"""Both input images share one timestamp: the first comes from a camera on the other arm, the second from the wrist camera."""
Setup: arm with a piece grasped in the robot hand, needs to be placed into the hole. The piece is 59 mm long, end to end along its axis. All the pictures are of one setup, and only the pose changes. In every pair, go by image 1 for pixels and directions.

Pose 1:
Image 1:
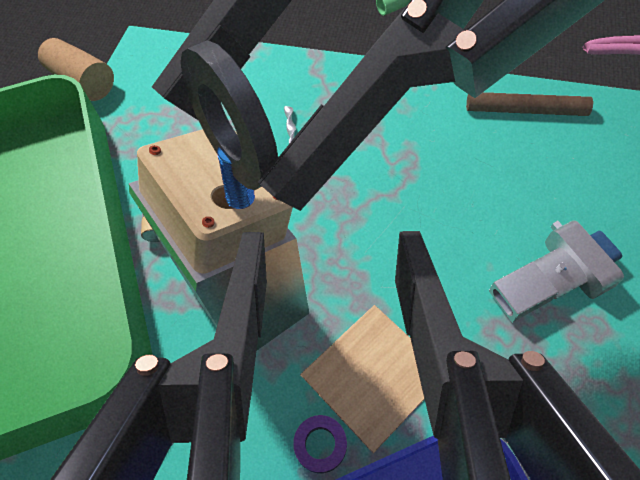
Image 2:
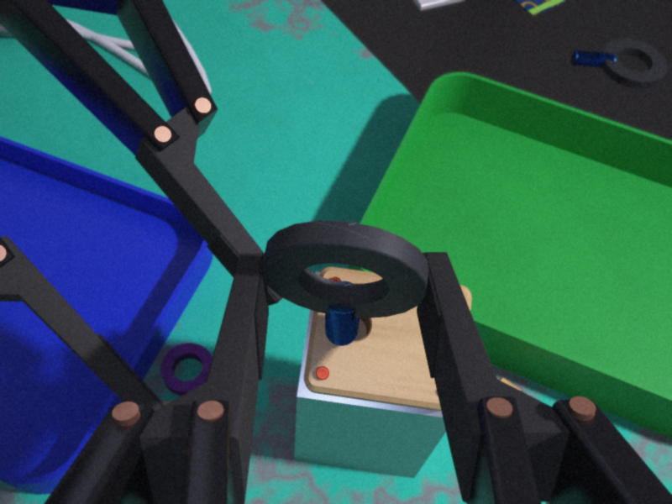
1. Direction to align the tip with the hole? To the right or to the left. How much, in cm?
0.43 cm left
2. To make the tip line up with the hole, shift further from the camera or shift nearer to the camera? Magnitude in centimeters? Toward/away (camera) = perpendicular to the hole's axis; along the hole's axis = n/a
0.09 cm further
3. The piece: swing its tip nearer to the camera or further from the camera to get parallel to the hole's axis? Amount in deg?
10.3° nearer

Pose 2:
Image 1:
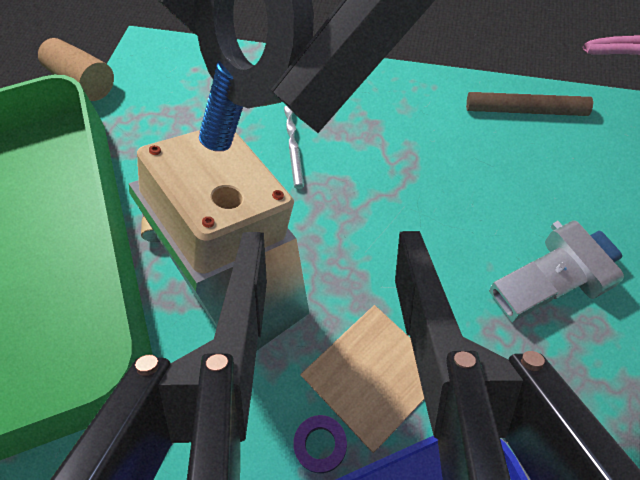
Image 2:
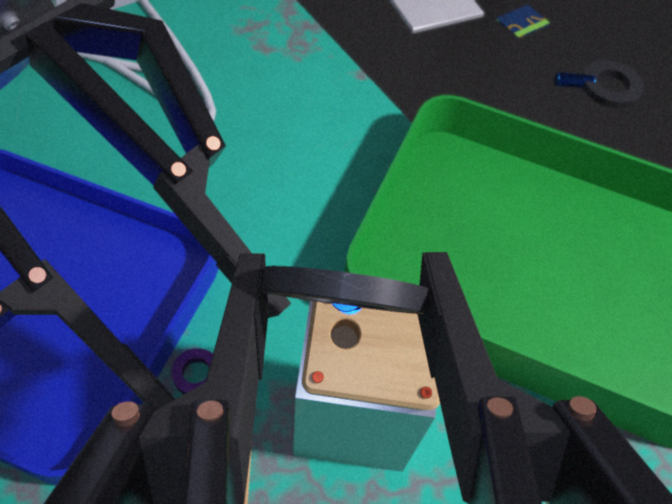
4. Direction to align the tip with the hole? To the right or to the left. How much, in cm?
0.57 cm right
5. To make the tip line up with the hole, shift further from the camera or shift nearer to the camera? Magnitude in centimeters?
0.48 cm further
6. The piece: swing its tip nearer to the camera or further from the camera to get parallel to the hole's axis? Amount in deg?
2.0° further

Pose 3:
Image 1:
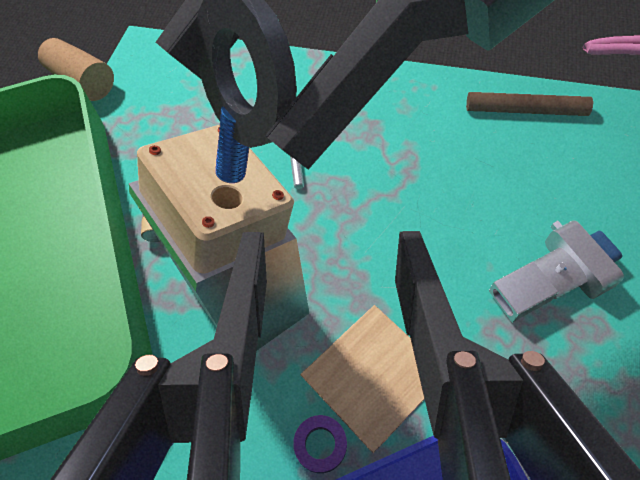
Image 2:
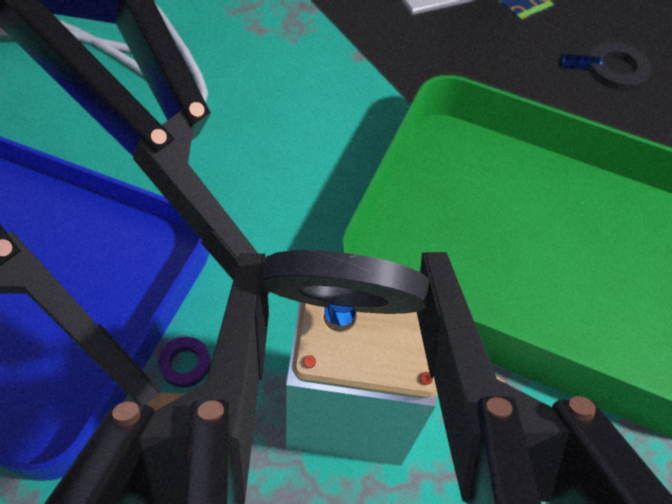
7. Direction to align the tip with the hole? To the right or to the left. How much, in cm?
0.00 cm
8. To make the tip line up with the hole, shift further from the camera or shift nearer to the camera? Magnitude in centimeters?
0.00 cm
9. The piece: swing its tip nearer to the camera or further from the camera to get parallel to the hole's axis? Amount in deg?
0.0°

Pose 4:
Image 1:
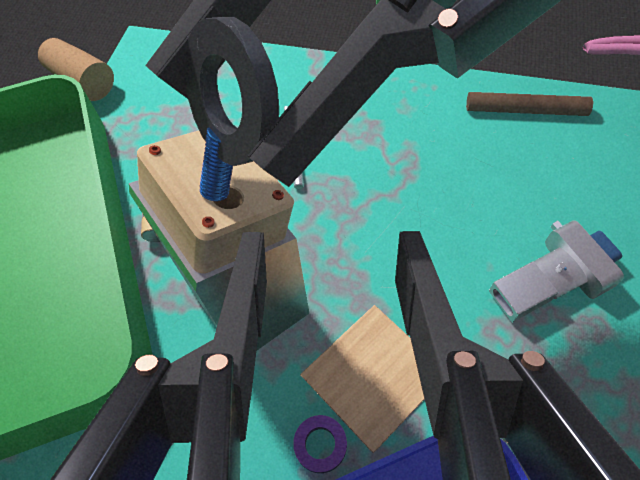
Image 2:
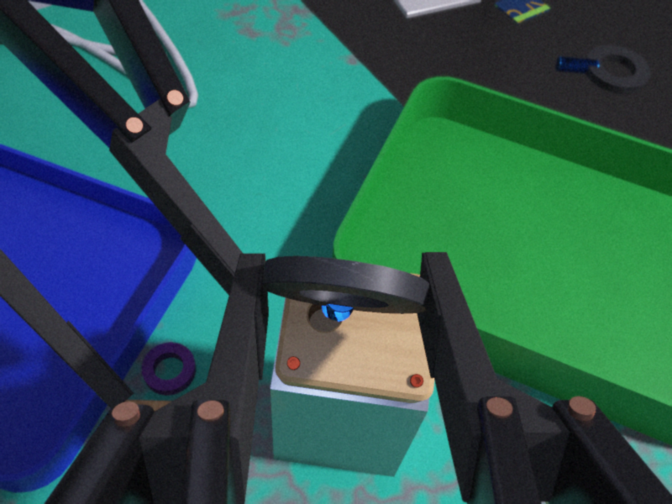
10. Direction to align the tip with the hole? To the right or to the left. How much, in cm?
0.47 cm right
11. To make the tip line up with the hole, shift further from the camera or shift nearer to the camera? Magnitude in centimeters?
0.10 cm nearer
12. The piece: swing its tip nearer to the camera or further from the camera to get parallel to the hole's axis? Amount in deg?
3.8° further

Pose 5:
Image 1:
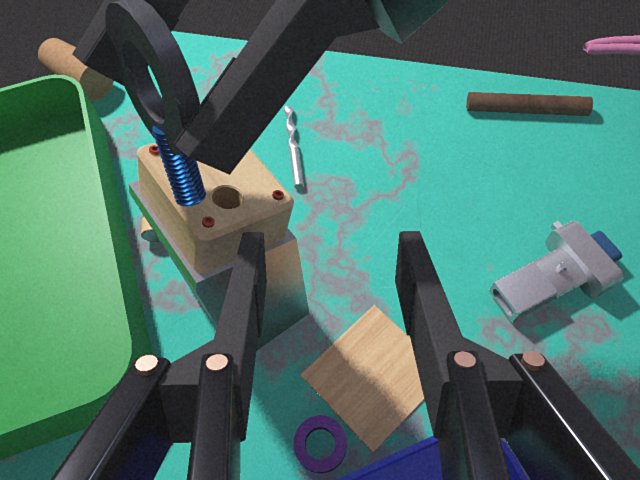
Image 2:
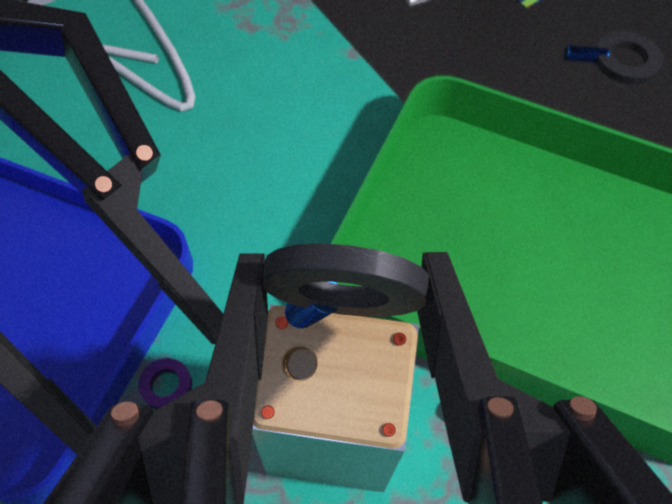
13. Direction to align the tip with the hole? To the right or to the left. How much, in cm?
1.15 cm right
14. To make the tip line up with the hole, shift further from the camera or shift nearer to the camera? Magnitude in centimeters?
0.93 cm further
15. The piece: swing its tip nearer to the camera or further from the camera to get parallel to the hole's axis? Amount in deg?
12.8° further
